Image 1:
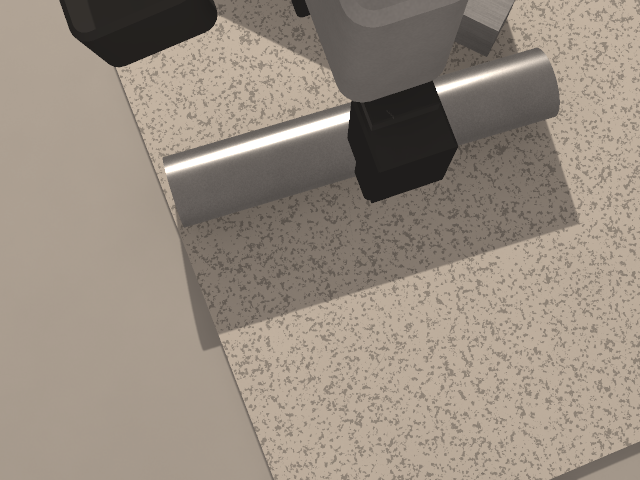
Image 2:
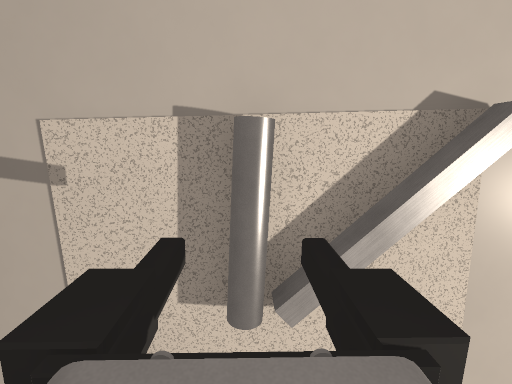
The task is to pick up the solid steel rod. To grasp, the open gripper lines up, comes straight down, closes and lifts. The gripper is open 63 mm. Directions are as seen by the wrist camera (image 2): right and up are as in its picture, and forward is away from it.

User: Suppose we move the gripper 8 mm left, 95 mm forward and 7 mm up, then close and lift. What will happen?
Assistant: It's held firmly, and lifts cleanly.

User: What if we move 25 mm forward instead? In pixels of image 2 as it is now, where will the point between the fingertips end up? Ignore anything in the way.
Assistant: [245, 242]

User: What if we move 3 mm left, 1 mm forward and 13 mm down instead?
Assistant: [237, 275]
